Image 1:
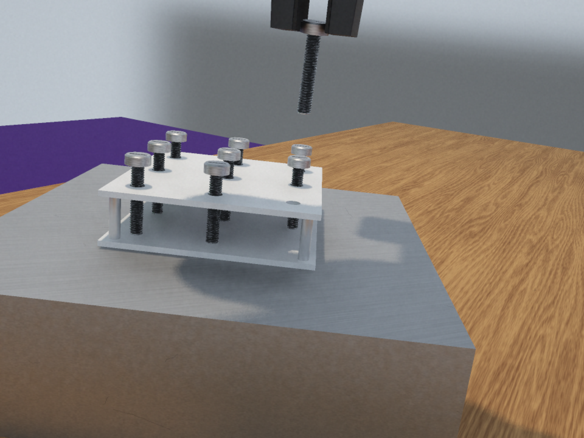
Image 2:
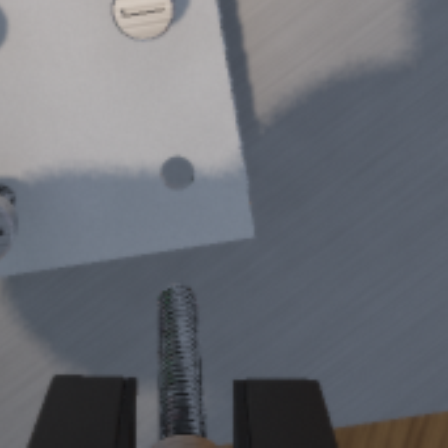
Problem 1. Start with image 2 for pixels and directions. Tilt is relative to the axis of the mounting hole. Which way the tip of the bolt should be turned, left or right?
It should be turned to the right.

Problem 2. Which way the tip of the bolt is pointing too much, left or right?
It points too much to the left.

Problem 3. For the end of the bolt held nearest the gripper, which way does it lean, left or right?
right

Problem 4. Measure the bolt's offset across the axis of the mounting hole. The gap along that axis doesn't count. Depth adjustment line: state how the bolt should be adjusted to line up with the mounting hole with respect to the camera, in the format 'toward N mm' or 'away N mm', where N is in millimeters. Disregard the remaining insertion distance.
toward 4 mm

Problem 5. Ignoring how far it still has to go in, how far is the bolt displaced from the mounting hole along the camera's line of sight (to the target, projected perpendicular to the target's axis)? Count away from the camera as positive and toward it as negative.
+4 mm

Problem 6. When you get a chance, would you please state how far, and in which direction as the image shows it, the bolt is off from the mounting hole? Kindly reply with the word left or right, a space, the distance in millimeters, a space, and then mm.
right 1 mm

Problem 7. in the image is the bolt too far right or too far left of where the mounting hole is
too far right

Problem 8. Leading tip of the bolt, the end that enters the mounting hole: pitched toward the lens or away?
Toward the lens
